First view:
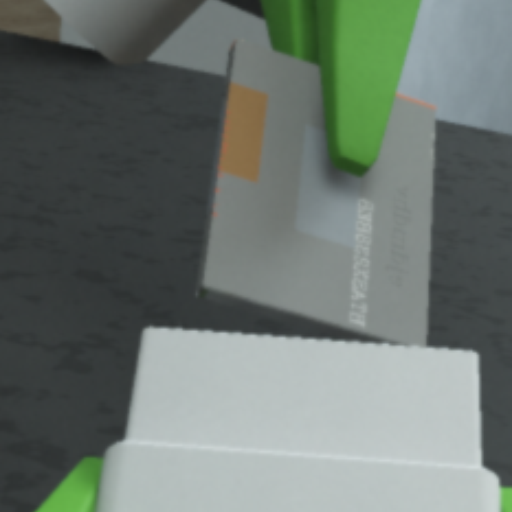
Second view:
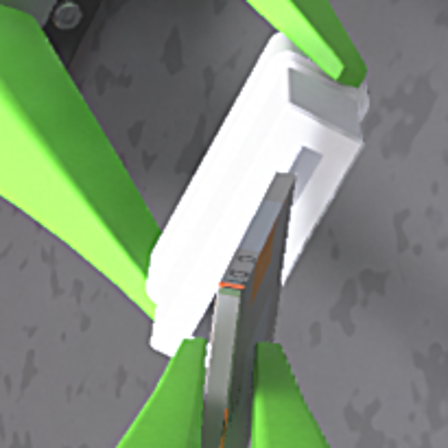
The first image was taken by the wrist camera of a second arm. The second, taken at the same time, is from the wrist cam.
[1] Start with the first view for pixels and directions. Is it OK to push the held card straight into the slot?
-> Not yet. Swing the held card's back end 9° away from the camera, pivoting on its leading end. Turn it 21° clockwise, as seen from its back end. Move the held card 1.9 mm toward the camera. Then push it straight in.
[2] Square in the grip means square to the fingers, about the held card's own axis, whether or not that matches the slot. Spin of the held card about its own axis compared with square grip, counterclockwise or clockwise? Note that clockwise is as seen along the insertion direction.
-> Clockwise
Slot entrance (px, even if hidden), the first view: (308, 367)
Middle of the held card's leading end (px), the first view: (312, 324)
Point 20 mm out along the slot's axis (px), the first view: (318, 217)
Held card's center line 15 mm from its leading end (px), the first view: (323, 201)
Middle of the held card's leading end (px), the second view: (271, 284)
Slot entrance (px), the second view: (255, 247)
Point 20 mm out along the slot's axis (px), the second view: (254, 332)
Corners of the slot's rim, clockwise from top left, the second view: (300, 143), (323, 155), (212, 346), (189, 335)
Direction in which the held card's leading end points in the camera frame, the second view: [0.17, -0.24, 0.95]
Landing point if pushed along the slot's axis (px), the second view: (270, 256)
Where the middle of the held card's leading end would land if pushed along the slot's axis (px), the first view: (309, 380)
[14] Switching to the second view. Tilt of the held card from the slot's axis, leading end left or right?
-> Right
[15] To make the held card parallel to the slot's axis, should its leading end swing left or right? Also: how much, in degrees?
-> Left, 9°
